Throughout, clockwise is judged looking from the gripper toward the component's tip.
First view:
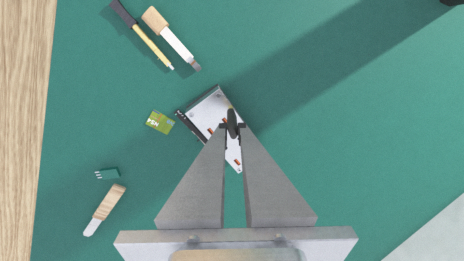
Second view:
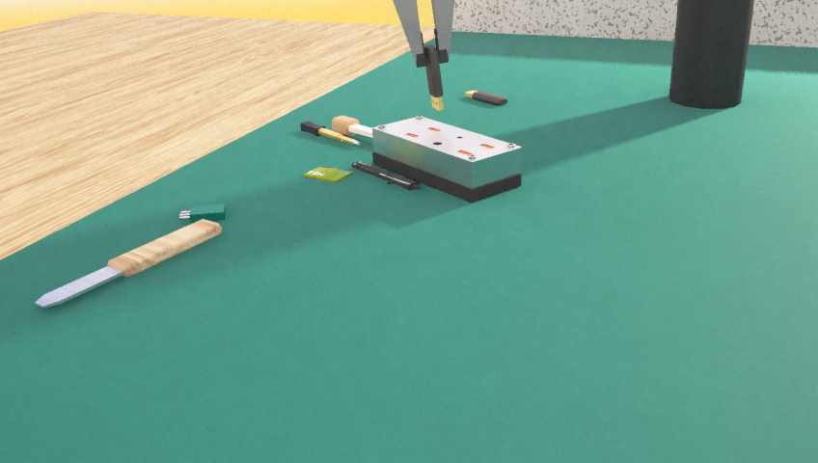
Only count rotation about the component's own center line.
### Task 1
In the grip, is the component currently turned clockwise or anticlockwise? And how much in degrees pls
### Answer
Anticlockwise, 18°
